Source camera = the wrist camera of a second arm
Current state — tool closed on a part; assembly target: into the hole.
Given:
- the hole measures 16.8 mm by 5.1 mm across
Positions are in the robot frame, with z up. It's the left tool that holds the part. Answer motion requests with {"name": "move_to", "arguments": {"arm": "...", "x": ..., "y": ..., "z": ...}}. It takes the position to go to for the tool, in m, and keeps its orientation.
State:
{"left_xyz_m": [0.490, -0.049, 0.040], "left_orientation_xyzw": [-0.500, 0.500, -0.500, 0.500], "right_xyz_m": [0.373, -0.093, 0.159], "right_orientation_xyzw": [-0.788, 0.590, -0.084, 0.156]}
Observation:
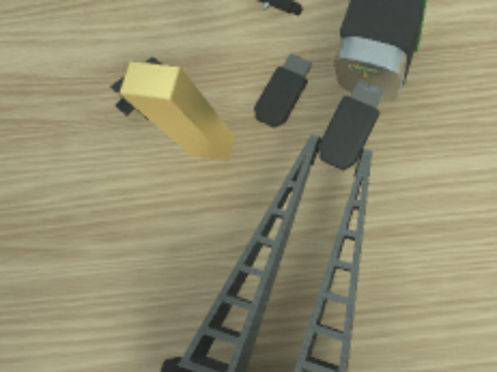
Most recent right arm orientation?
[-0.788, 0.590, -0.084, 0.156]

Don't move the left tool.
{"name": "move_to", "arguments": {"arm": "left", "x": 0.490, "y": -0.049, "z": 0.040}}
